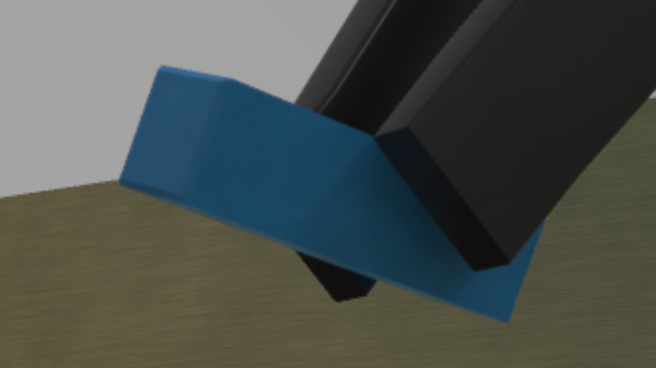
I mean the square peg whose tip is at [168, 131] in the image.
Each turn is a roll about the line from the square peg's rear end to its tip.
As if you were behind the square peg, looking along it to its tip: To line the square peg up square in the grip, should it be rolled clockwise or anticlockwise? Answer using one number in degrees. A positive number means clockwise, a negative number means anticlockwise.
20

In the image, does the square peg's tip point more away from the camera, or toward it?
Toward

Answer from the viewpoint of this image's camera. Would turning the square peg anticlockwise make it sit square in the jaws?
Yes
